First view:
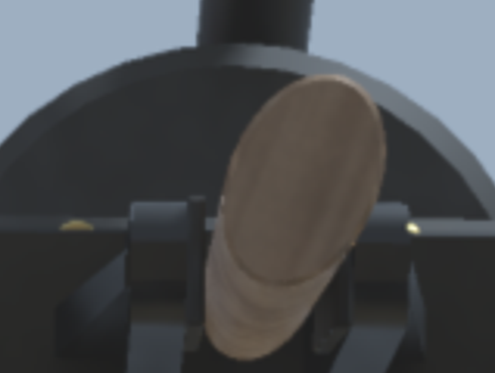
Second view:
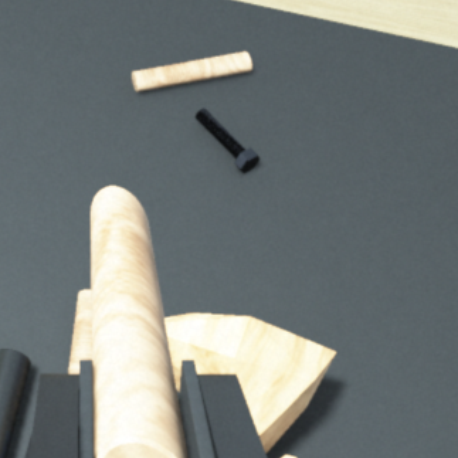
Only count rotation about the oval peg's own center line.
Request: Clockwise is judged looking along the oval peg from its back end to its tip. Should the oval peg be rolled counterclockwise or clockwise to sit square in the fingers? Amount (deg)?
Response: clockwise, 22°
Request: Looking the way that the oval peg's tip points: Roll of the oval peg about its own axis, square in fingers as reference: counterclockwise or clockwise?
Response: counterclockwise
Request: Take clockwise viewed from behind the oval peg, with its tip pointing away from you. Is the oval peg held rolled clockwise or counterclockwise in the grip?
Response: counterclockwise
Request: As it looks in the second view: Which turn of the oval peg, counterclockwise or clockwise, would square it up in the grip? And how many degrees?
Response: clockwise, 22°
